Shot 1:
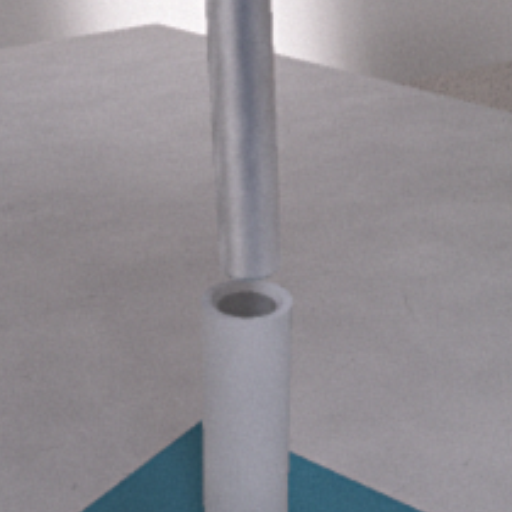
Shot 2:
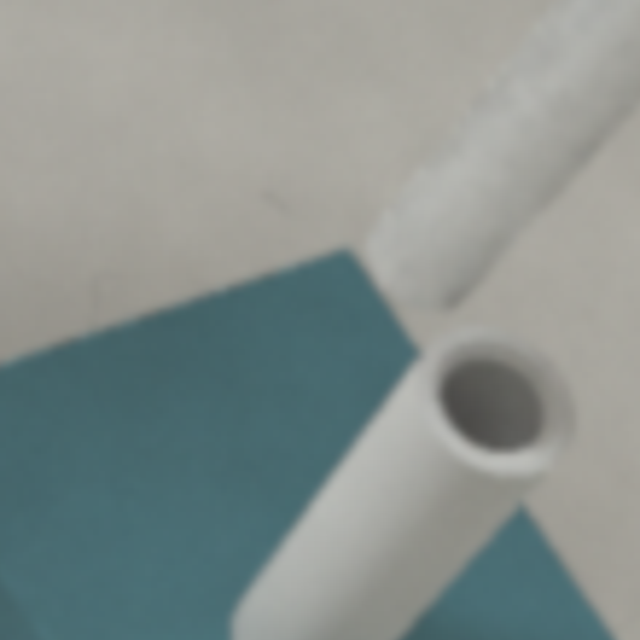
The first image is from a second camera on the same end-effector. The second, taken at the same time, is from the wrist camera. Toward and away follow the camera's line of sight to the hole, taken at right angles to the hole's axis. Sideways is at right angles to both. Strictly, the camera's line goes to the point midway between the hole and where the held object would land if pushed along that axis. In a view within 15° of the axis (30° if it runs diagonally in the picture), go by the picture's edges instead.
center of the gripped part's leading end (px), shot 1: (250, 271)
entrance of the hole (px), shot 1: (246, 299)
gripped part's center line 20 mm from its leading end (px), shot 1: (244, 130)
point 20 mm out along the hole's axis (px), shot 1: (247, 178)
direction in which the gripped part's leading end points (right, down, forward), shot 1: [0.05, 0.95, 0.29]
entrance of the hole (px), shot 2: (497, 399)
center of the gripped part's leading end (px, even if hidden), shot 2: (414, 269)
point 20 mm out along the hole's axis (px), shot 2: (600, 273)
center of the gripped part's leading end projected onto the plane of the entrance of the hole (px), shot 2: (368, 338)
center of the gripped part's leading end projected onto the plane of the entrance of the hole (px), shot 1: (250, 338)
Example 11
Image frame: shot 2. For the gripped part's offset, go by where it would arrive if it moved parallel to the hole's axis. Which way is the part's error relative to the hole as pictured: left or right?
Left
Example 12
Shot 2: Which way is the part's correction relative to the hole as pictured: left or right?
Right
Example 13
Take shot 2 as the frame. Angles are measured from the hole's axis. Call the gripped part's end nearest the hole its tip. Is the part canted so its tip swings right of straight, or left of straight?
Left
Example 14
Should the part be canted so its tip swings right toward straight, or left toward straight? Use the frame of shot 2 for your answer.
Right
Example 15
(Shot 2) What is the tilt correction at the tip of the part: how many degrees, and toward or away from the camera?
4° away from the camera
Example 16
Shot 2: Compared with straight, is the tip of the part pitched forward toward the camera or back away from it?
The tip is pitched forward toward the camera.
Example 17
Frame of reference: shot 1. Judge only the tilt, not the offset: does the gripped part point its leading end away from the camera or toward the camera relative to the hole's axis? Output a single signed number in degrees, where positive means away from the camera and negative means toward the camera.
-4
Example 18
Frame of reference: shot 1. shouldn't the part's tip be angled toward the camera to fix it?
no
